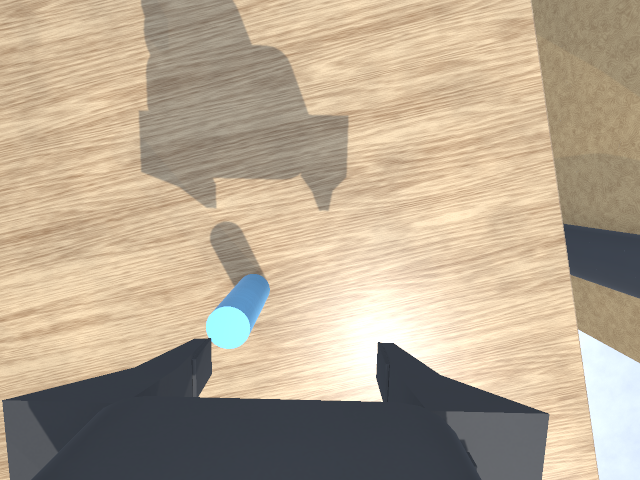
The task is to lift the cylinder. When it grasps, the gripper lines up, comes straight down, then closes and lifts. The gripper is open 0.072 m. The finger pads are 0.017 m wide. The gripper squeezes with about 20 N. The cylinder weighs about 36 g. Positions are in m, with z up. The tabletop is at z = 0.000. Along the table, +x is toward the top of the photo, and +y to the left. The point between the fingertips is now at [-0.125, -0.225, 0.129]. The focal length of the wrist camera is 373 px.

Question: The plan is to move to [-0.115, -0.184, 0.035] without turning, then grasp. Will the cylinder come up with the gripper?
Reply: Yes
